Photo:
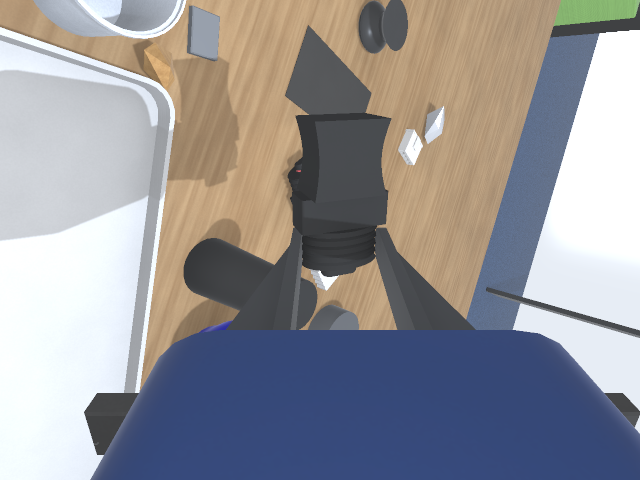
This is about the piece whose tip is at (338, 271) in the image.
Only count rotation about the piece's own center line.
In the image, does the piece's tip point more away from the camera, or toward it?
Away

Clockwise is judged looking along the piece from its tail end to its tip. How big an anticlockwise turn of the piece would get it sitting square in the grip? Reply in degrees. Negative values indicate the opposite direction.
-20.8
